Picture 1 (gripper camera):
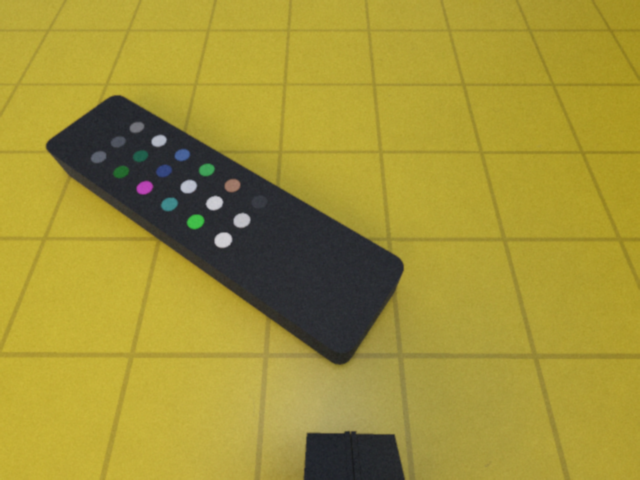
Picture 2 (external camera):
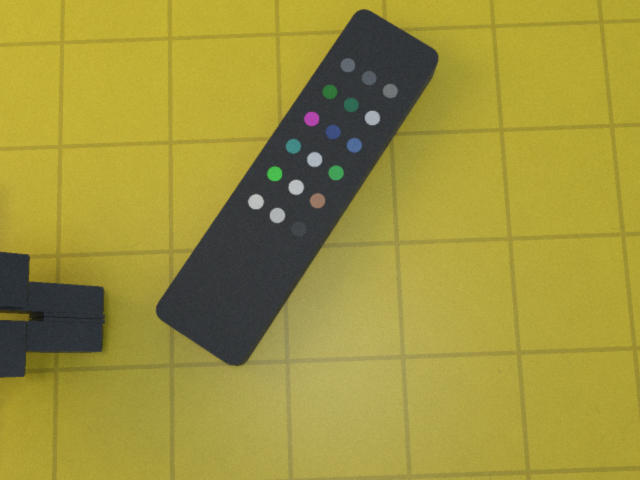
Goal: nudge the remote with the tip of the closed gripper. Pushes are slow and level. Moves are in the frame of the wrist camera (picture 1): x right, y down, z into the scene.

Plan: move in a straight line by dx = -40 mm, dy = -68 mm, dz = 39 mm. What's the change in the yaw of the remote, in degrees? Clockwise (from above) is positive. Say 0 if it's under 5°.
-18

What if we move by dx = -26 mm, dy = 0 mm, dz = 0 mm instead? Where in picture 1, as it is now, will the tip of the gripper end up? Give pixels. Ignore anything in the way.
(275, 447)

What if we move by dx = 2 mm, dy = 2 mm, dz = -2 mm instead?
(355, 457)
